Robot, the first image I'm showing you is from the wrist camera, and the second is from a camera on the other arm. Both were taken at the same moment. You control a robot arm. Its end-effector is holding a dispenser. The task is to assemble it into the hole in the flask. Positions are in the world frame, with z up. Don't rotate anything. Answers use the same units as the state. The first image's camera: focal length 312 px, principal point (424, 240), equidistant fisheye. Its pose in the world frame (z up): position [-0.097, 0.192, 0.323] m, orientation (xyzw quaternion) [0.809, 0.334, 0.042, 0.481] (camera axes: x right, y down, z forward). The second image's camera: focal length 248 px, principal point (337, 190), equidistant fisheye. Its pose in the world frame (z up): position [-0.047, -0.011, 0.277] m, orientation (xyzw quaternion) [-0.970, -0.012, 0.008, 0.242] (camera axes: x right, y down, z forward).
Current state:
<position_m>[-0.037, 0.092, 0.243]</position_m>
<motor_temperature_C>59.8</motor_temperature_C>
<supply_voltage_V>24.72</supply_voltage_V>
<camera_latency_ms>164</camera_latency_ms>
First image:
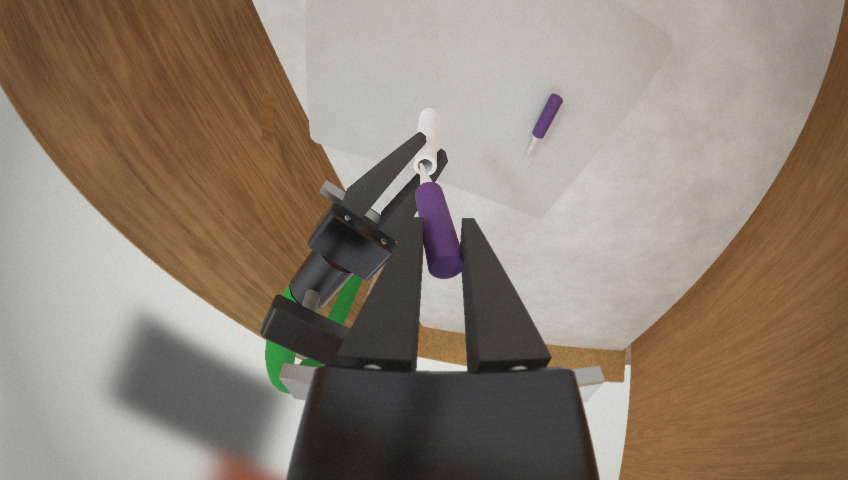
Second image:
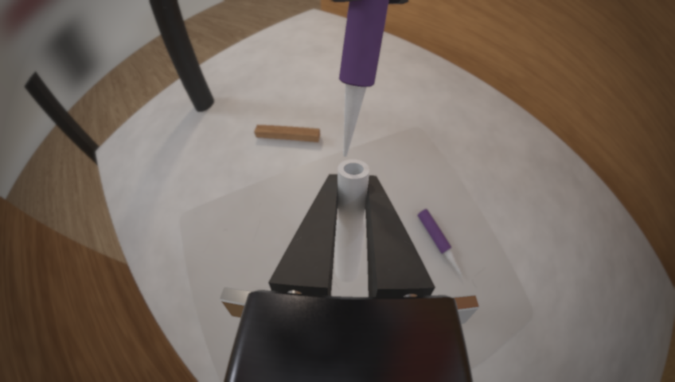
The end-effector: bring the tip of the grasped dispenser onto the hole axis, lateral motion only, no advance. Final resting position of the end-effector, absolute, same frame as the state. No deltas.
[-0.033, 0.090, 0.244]
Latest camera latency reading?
164 ms
